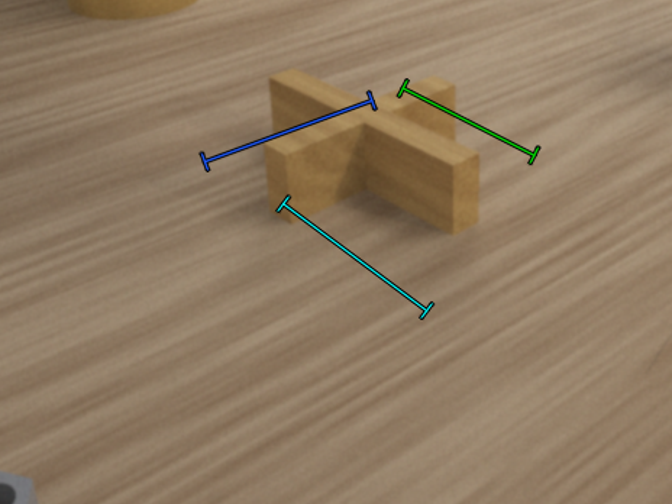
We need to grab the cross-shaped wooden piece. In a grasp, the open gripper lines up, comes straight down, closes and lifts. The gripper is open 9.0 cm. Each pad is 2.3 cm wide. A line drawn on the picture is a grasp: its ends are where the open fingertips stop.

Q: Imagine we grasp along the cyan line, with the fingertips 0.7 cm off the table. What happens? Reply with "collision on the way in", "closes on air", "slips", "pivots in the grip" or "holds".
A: collision on the way in
